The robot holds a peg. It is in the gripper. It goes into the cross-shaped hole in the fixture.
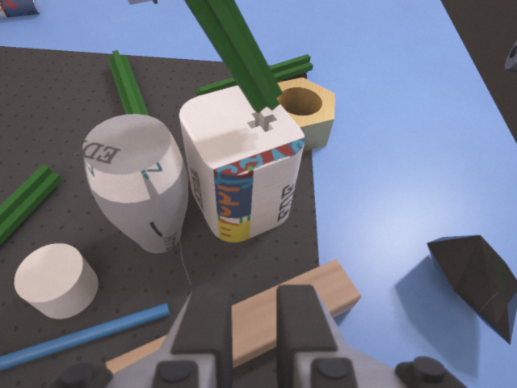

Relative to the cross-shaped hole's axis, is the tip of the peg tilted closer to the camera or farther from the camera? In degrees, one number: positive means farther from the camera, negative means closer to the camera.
2

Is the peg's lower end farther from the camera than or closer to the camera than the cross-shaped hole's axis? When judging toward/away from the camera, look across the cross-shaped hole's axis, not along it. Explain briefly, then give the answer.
Tip at (268, 102), cross-shaped hole at (262, 121)
Gap along the axis ≈ 12.1 mm
Pushed straight in, it lands at (266, 126)
Its miss has a component of 5.4 px closer to the camera
Scale that way ≈ 1.7 px/mm
Offset = 5.4 / 1.7 = 3.2 mm
=> Closer

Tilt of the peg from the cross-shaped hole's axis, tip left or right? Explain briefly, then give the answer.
Tip at (268, 102)
30 mm back along its center line: (227, 30)
If it were straight, that would be at (275, 20)
The difference has a component of 48.0 px left
At about 3.31 px/mm, that's 48.0 / 3.31 = 14.5 mm
Its upper end leans asin(14.5 / 30) = 29° that way, so its tip points right
=> Right

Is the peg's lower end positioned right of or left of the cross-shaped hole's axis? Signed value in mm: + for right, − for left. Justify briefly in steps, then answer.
Tip at (268, 102), cross-shaped hole at (262, 121)
Gap along the axis ≈ 12.1 mm
Pushed straight in, it lands at (266, 126)
Its miss has a component of 4.5 px right
Scale that way ≈ 2.51 px/mm
Offset = 4.5 / 2.51 = 1.8 mm
=> 1.8

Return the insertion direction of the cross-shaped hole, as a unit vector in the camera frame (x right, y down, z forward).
[-0.05, 0.60, 0.80]

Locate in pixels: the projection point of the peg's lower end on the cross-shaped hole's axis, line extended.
(264, 96)
